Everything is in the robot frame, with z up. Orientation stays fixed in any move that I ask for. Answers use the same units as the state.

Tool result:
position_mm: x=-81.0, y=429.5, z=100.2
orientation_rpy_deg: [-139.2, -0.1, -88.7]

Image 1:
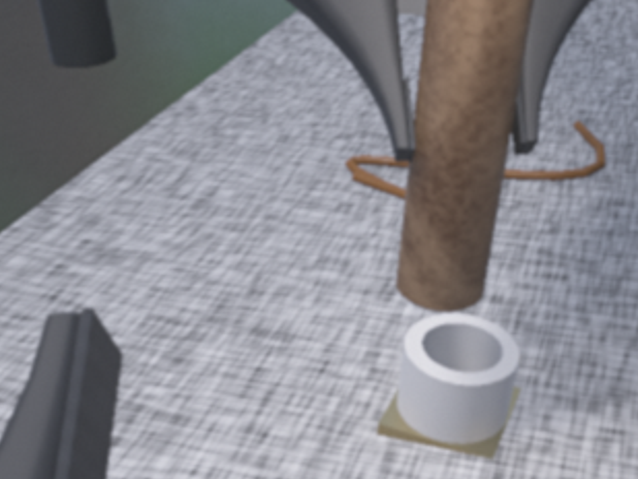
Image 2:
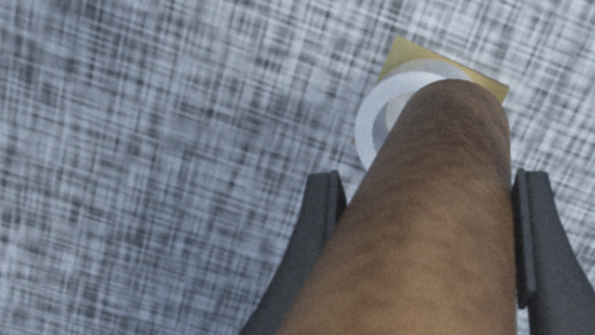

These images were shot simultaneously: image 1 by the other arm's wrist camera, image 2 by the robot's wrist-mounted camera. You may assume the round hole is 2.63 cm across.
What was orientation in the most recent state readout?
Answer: [-139.2, -0.1, -88.7]
